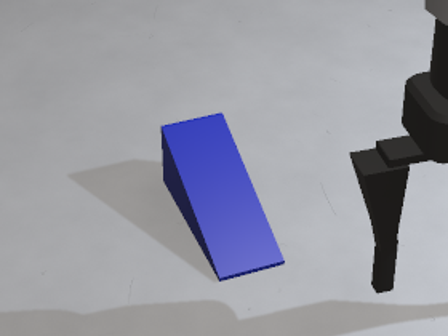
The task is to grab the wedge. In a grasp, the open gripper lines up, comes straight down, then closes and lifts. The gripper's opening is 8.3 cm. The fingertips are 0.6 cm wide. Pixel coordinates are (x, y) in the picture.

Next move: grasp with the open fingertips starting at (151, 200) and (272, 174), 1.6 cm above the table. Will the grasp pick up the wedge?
Yes.
